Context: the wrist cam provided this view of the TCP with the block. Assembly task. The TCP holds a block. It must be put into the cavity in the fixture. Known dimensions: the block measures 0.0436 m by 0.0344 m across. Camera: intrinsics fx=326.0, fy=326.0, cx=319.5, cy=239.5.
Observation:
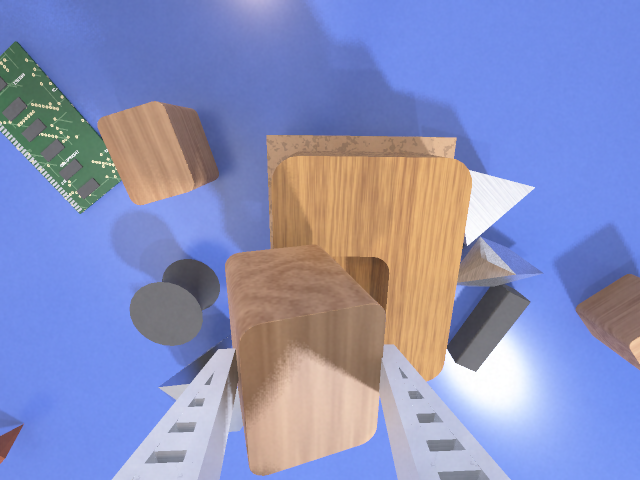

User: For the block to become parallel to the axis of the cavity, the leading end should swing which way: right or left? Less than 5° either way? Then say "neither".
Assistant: Right
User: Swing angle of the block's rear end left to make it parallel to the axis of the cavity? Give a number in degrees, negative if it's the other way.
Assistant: 19.0
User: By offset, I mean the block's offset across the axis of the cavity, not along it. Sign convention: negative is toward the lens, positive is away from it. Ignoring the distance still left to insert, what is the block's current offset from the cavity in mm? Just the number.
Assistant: -8.5
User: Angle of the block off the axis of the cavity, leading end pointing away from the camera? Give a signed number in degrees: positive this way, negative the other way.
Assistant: 0.0
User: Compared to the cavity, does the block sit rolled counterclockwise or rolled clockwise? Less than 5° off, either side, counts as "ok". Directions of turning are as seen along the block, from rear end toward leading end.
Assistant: ok
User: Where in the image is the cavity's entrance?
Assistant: [337, 312]
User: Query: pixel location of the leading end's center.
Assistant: [279, 305]
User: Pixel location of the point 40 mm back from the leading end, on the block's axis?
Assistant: [314, 385]
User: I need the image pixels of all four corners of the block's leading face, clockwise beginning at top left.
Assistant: [223, 254], [325, 243], [324, 347], [234, 366]
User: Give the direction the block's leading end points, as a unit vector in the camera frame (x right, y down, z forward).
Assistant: [-0.33, -0.31, 0.89]
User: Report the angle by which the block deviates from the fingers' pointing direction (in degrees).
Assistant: 18.1°
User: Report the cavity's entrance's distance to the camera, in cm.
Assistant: 13.4 cm
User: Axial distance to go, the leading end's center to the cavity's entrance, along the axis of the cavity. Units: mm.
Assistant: 11.9 mm
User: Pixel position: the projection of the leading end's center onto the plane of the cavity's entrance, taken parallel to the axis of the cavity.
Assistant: [282, 290]
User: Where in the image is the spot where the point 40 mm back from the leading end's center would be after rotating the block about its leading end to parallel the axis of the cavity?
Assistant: [259, 389]
